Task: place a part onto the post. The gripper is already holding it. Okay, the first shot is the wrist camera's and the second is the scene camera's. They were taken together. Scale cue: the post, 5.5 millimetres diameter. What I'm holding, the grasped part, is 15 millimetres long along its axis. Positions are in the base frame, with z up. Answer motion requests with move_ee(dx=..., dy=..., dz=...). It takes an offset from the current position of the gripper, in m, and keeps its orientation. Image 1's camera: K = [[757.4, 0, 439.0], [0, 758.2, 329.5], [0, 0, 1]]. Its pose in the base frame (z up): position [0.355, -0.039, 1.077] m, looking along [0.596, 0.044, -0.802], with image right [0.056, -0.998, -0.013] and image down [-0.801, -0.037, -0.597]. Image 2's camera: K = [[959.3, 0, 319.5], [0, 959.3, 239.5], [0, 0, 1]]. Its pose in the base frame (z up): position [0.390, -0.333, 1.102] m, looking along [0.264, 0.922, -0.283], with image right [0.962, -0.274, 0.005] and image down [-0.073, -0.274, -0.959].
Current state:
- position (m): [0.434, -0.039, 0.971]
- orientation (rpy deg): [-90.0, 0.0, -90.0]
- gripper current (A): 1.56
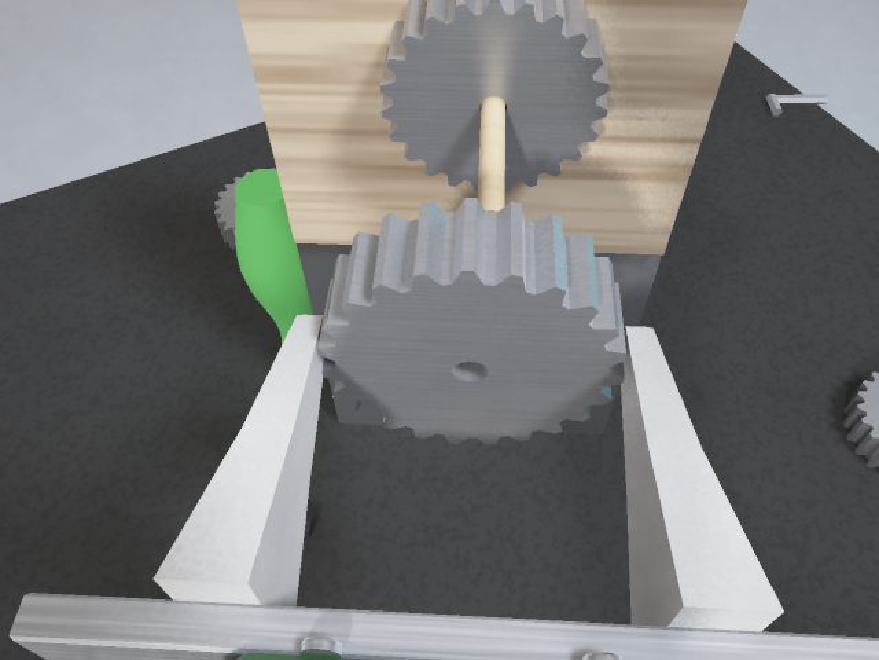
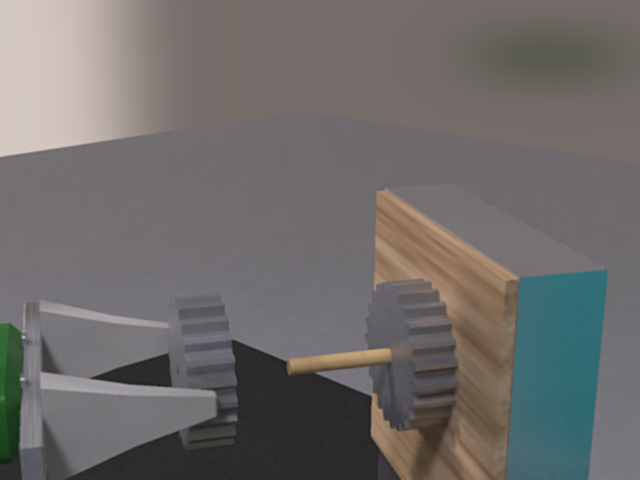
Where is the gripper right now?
[0.434, -0.039, 0.971]
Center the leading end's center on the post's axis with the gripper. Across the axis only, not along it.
move_ee(dx=0.000, dy=-0.003, dz=-0.001)
